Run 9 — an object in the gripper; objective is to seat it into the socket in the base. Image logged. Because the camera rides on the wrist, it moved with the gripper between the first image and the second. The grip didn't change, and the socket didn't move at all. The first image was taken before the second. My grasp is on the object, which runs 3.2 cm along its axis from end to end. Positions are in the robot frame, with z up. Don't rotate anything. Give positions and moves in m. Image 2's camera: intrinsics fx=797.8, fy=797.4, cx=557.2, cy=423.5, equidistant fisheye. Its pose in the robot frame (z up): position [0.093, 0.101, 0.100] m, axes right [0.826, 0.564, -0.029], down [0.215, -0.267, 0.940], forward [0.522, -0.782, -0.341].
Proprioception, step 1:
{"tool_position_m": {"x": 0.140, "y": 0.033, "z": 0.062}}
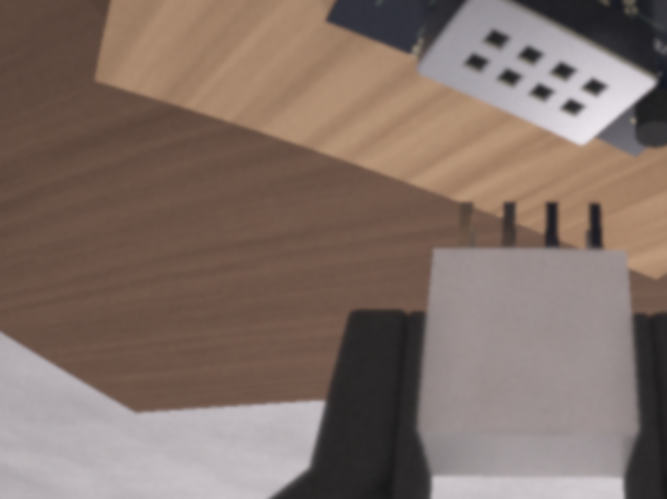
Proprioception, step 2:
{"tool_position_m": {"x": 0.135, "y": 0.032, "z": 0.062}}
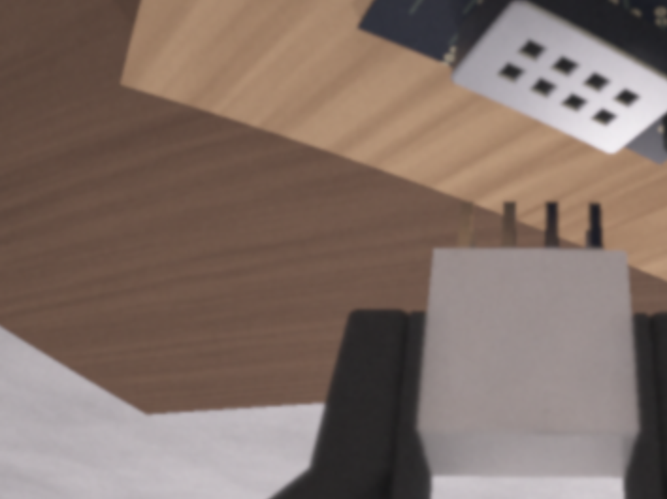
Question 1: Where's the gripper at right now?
{"x": 0.135, "y": 0.032, "z": 0.062}
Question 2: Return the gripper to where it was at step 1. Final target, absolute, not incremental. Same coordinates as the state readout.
{"x": 0.140, "y": 0.033, "z": 0.062}
